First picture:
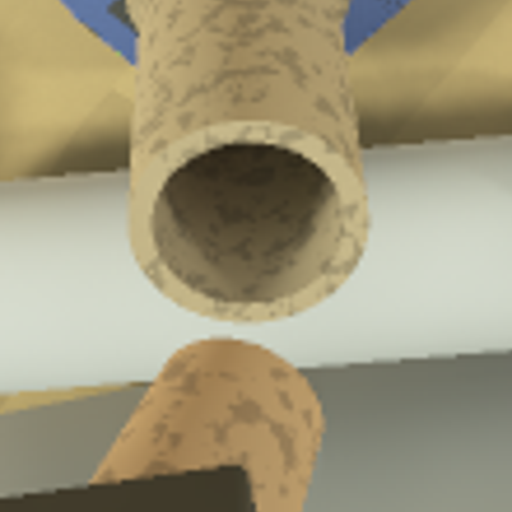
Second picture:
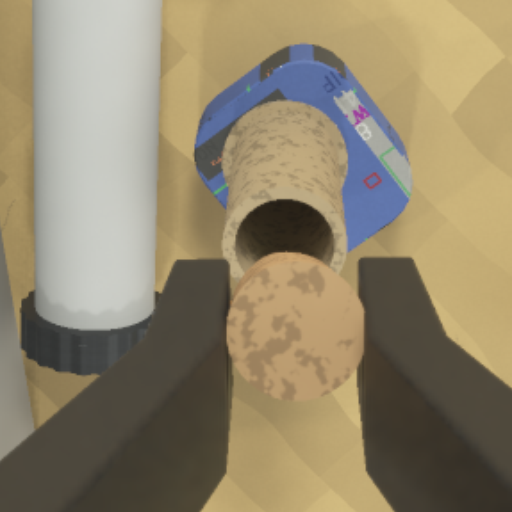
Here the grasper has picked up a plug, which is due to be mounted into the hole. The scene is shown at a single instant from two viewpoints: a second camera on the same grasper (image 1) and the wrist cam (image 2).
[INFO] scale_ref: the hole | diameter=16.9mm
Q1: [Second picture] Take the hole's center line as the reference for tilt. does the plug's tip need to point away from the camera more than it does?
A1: no
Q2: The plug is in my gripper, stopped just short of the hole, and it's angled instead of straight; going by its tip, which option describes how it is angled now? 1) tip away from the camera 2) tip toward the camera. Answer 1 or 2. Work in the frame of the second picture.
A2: 1
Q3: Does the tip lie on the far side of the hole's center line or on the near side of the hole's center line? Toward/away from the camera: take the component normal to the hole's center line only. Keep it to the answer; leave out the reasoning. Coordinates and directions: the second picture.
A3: near side
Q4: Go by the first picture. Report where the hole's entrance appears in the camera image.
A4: (248, 224)
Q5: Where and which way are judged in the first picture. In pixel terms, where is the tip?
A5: (239, 409)
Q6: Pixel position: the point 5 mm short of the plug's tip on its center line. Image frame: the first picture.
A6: (219, 452)
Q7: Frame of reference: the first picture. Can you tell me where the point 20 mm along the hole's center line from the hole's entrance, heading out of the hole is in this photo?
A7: (254, 371)
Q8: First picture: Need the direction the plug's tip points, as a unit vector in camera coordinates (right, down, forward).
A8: [0.31, -0.41, 0.86]
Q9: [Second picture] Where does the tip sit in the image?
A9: (284, 294)
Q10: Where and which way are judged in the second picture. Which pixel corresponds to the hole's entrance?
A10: (284, 245)
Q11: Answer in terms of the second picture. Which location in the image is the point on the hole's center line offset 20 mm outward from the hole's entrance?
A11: (284, 292)
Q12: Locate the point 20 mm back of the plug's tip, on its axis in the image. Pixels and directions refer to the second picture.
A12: (289, 308)
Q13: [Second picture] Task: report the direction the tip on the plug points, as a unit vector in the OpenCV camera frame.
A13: [-0.03, -0.08, 1.00]
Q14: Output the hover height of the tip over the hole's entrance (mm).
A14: 24.0
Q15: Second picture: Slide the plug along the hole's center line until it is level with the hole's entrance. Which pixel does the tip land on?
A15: (284, 238)
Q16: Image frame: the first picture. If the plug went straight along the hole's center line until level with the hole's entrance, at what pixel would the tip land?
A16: (233, 227)
